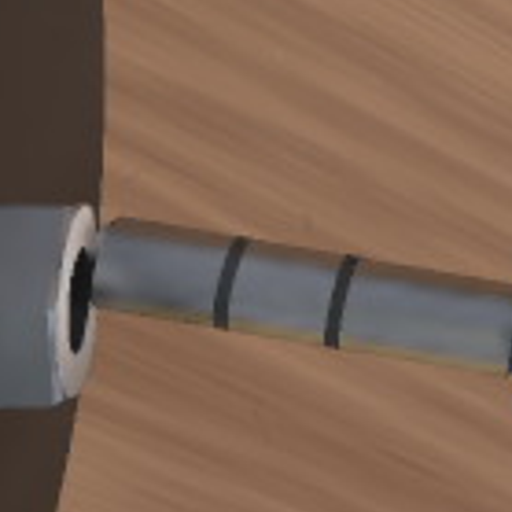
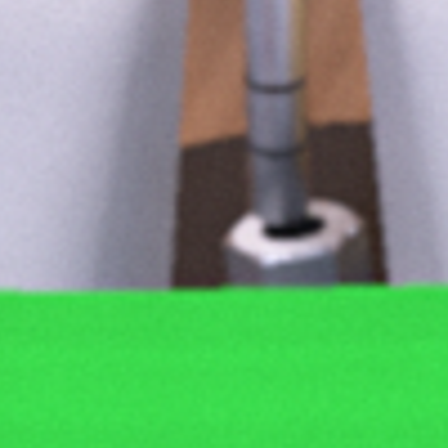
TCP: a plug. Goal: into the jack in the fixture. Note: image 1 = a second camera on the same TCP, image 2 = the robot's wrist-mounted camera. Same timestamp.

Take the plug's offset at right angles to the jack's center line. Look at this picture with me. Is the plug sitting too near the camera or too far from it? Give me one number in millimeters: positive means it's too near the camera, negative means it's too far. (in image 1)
-2 mm
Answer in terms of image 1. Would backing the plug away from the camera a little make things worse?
Yes
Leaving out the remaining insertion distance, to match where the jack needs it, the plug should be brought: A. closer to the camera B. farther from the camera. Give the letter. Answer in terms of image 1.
A
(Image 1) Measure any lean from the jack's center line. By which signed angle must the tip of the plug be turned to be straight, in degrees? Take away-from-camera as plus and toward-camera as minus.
-5°
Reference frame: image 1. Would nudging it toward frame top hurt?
Yes
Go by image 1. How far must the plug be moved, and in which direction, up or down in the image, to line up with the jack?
3 mm down
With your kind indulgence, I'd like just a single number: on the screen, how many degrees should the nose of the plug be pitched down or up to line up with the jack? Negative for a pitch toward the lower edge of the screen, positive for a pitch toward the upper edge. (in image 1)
-11°
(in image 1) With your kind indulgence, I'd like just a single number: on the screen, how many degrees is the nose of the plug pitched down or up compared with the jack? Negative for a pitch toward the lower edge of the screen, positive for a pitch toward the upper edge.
+11°
